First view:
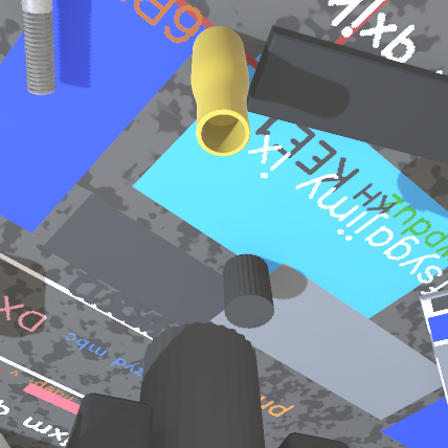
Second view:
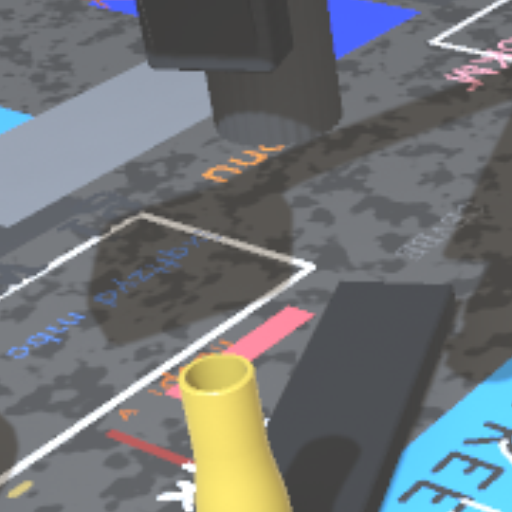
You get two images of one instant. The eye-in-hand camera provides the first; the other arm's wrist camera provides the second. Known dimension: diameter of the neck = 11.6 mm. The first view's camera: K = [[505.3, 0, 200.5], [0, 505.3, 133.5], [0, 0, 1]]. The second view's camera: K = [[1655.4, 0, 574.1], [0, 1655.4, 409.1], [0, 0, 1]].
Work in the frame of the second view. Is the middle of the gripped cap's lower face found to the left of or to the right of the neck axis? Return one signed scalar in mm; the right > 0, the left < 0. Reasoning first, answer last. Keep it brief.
Leading end at [279, 119], neck at [216, 373]
Gap along the axis ≈ 42.6 mm
Pushed straight on, it lands at [320, 377]
Its miss has a component of 101.7 px to the right
Scale that way ≈ 6.65 px/mm
Offset = 101.7 / 6.65 = 15.3 mm
Answer: 15.3
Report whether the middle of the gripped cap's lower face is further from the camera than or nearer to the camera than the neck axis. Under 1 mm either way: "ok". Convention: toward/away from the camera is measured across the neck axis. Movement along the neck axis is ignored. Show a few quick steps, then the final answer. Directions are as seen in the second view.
The second view: leading end at [279, 119], neck at [216, 373]
The first view: leading end at [200, 359], neck at [223, 134]
Let g be the gap along the axis, d the offset away from the second view's camera, and s the offset to the right in the second view
s ≈ 15.3 mm
In the second view it looks 32.6 mm out along the axis: 0.85 g + 0.53 d - 0.02 s = 32.6
In the first view it looks -5.7 mm across the axis (right is positive): 1.0 d + 0.03 s = -5.7
Solving: g = 42.6 mm, d = -6.2 mm
Answer: Nearer
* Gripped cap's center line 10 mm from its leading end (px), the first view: [199, 423]
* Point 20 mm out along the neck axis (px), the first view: [226, 190]
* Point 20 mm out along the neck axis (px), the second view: [193, 259]
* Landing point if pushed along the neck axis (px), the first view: [201, 193]
